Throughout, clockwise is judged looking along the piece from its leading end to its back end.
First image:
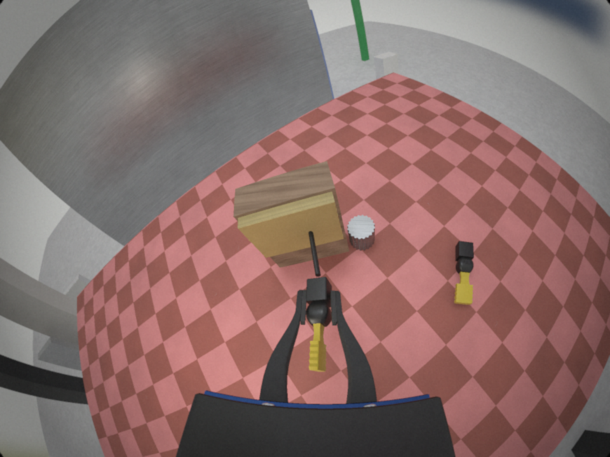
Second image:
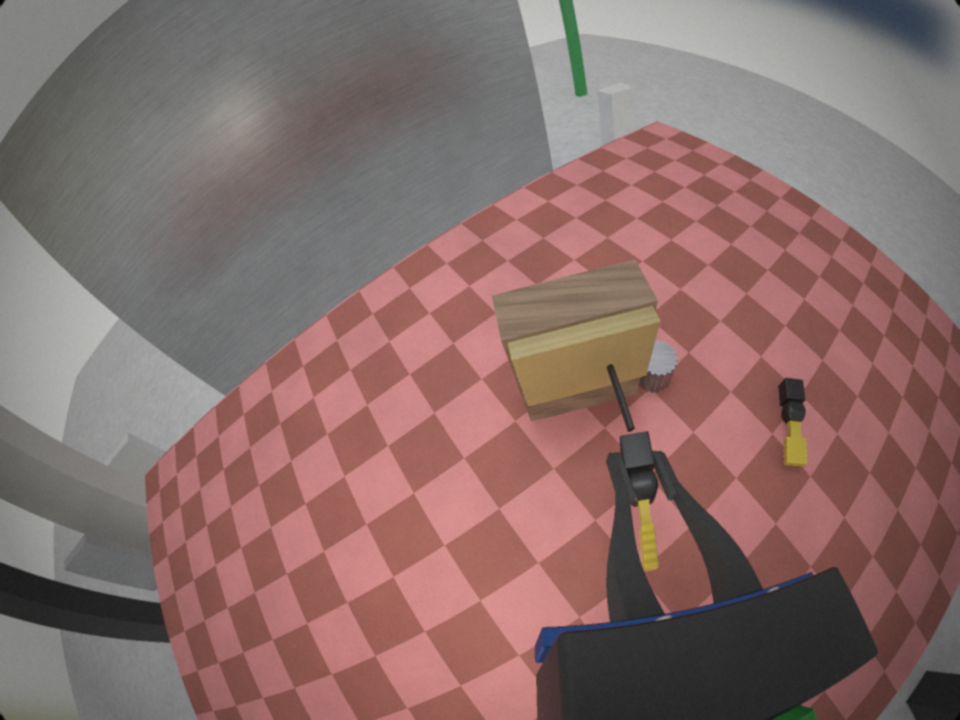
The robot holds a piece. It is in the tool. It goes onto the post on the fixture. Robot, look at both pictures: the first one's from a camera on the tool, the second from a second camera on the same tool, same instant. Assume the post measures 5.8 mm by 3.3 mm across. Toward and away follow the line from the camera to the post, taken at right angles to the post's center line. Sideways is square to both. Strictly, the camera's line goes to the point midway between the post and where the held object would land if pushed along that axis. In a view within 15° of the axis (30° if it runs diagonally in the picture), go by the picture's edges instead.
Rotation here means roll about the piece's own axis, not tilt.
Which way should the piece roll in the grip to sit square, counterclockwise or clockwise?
counterclockwise
